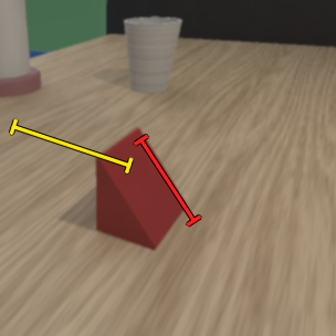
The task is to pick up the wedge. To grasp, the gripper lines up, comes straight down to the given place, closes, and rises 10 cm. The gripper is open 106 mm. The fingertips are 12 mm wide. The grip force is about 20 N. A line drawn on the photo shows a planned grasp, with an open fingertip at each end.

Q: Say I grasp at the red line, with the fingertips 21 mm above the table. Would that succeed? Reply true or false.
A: false
